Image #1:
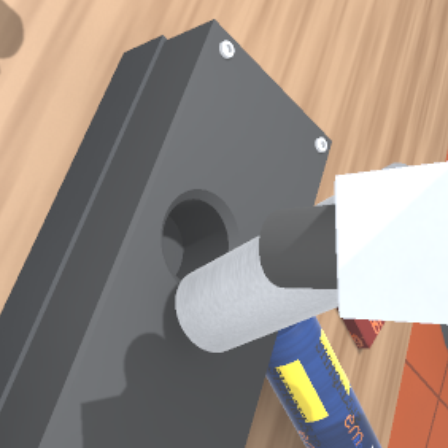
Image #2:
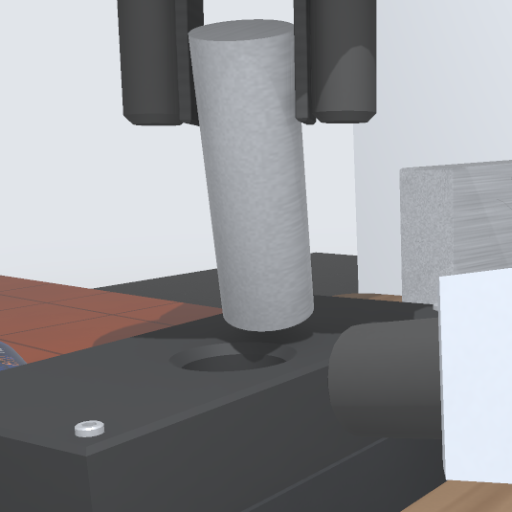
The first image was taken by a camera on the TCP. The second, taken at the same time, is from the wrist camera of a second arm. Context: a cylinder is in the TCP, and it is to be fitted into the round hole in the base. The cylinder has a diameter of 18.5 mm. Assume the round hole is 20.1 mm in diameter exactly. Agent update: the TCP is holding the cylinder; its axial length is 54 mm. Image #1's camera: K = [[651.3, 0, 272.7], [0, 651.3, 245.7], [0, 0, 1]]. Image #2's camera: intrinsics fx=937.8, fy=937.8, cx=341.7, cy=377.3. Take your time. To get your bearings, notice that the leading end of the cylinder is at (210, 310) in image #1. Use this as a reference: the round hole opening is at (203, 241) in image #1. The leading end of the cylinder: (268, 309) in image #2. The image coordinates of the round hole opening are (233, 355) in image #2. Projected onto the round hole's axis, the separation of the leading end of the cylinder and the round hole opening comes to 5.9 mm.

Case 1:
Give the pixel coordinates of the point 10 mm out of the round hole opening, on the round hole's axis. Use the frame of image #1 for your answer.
(233, 238)

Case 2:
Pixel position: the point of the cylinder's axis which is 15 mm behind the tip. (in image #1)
(256, 289)

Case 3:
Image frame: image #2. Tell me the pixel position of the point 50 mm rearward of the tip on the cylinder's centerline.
(244, 54)

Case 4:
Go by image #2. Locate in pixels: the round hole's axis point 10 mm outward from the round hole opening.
(229, 303)

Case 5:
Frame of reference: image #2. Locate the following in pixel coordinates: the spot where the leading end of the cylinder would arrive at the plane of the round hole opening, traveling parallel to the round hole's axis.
(270, 338)

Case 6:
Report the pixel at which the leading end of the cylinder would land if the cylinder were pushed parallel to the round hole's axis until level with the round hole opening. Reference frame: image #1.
(192, 310)

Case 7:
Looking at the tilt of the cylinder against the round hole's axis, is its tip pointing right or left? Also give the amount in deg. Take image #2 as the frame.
right, 2°

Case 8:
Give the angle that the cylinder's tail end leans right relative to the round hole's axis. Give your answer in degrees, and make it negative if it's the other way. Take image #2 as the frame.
-2

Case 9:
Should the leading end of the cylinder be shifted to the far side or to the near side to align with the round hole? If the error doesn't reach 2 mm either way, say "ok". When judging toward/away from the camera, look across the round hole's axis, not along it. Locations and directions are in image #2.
near side

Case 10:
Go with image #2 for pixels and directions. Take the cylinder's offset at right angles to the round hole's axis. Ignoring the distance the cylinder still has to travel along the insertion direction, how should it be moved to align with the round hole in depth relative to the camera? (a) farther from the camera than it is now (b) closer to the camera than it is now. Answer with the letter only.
b

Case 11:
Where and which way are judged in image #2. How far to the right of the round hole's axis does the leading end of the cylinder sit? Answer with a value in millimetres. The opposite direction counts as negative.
7.4

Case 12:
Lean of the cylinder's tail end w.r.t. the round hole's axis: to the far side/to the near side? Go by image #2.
near side

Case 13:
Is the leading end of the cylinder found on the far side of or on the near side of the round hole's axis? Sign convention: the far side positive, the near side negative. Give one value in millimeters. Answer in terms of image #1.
-4.4
